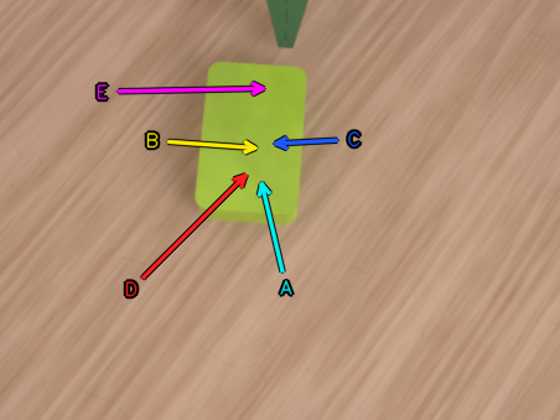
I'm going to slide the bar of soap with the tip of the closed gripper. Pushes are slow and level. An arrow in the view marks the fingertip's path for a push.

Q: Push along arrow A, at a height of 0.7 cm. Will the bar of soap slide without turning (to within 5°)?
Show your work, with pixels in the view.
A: The push goes from (282, 270) to (261, 184).
In the view, it goes mostly up.
The center of mass is at (252, 143).
The push's line passes through the center of mass.
Pushing up, through the center of mass, slides it with almost no turn.
Answer: Yes
